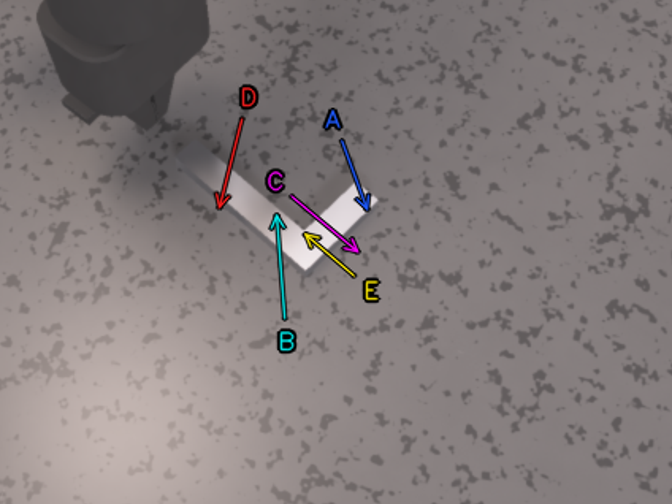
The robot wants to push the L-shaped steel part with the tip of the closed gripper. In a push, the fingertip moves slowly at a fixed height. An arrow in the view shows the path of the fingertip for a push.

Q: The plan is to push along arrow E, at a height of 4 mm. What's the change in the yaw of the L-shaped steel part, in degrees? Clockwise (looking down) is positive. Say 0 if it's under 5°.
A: 0
